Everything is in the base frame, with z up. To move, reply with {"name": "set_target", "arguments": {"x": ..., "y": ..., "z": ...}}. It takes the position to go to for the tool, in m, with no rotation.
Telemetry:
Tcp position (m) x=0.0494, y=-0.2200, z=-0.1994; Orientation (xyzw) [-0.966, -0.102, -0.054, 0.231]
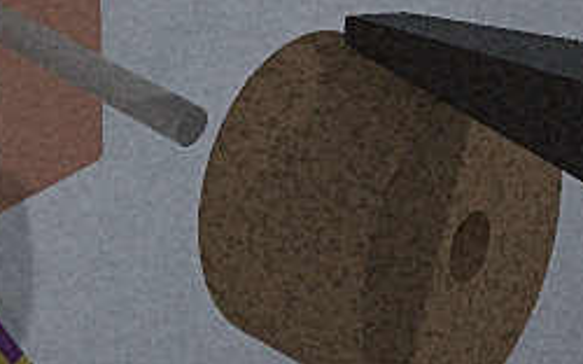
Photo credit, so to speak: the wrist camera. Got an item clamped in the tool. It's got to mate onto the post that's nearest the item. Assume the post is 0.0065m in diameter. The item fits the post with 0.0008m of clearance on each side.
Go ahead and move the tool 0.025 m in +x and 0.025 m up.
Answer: {"name": "set_target", "arguments": {"x": 0.0744, "y": -0.2200, "z": -0.1744}}
